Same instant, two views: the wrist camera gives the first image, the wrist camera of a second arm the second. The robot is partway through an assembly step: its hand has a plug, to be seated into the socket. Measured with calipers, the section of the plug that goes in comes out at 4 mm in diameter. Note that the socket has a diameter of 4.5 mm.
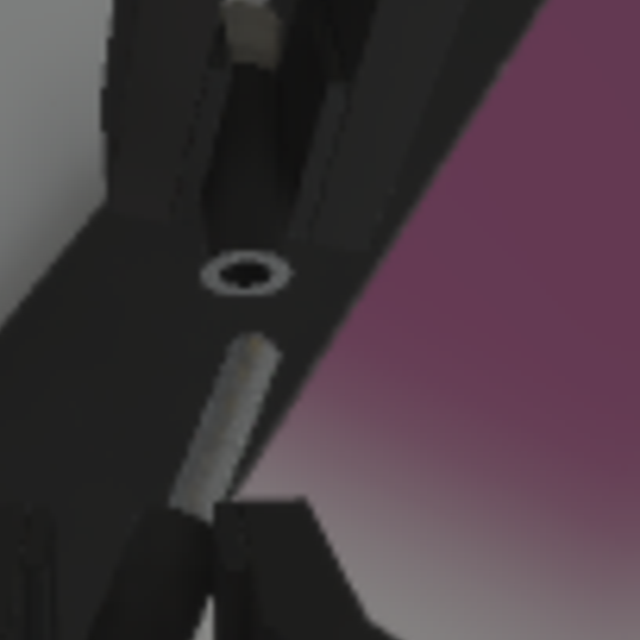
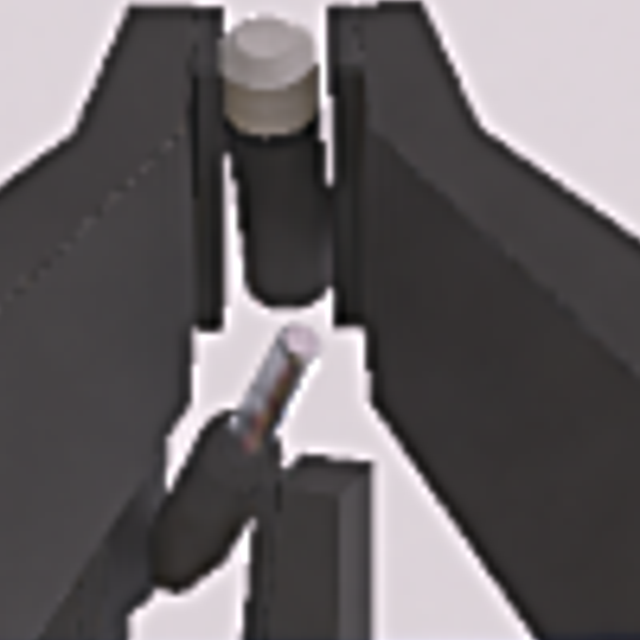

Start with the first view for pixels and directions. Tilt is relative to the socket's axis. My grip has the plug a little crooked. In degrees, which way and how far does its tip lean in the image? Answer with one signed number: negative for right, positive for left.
-21°
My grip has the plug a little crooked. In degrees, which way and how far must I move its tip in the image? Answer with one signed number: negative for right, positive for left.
21°
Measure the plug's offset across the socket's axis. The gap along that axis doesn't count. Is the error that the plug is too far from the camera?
No
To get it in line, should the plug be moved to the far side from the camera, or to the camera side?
To the far side from the camera, 1.1 mm.
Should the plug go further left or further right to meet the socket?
left
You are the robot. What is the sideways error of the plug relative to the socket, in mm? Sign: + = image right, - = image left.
+0.9 mm
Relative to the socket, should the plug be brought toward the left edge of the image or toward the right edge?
It should be brought toward the left edge.
